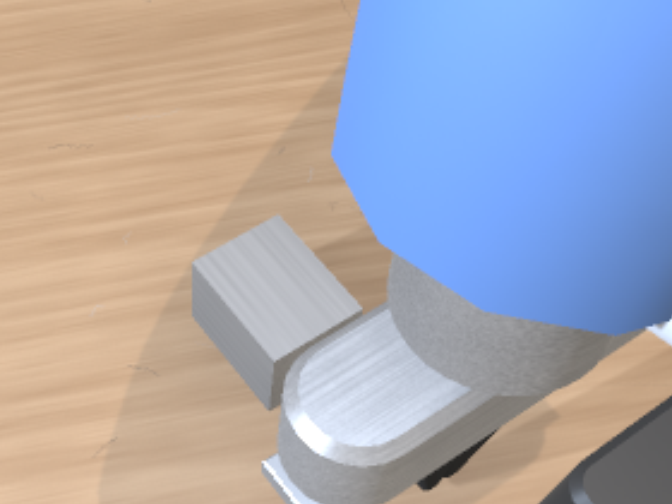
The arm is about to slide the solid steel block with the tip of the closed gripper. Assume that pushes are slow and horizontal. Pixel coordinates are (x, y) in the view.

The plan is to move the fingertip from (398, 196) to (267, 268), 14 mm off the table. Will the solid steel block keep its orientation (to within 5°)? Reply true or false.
false
